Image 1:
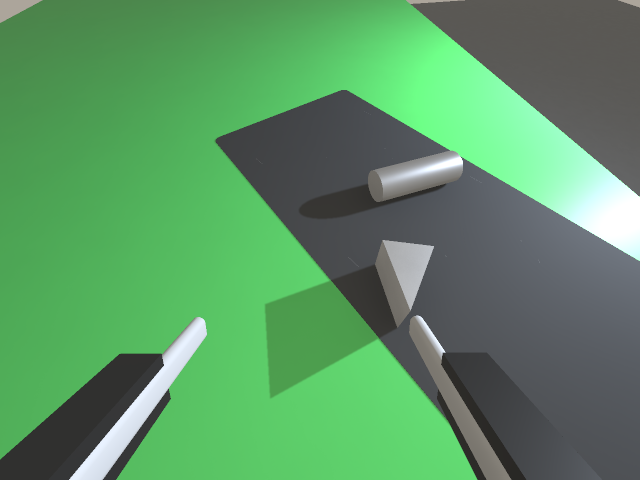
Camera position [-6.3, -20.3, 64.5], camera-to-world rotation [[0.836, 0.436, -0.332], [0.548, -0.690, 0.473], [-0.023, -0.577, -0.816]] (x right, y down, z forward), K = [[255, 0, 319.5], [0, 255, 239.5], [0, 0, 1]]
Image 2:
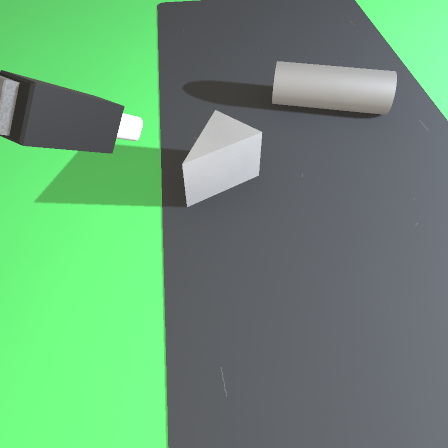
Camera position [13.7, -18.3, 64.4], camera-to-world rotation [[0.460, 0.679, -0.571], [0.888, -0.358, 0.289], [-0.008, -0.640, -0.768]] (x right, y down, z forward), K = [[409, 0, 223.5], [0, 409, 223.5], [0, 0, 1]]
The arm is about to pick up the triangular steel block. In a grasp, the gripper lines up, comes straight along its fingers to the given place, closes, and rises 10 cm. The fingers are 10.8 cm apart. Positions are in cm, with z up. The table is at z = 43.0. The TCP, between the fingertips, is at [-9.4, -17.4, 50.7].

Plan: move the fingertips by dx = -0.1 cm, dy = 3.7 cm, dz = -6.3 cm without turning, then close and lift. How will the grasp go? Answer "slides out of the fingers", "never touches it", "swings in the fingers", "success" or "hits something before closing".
hits something before closing

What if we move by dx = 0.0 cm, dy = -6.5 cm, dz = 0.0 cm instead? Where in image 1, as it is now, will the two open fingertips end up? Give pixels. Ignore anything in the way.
[90, 457] and [348, 458]

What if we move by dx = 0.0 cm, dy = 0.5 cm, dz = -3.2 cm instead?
[231, 334] and [398, 333]

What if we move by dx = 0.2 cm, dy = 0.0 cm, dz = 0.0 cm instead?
[210, 328] and [412, 326]

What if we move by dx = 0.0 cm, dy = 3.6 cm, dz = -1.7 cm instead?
[258, 287] and [423, 285]
